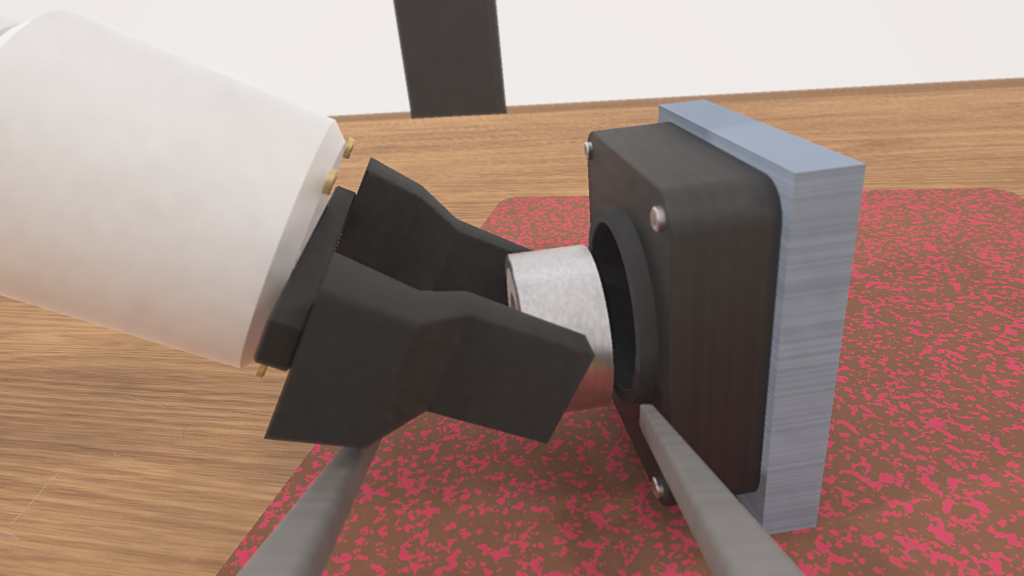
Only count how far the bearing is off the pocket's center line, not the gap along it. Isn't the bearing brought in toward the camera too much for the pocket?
No

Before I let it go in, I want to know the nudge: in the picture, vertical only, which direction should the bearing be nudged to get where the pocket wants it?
Up
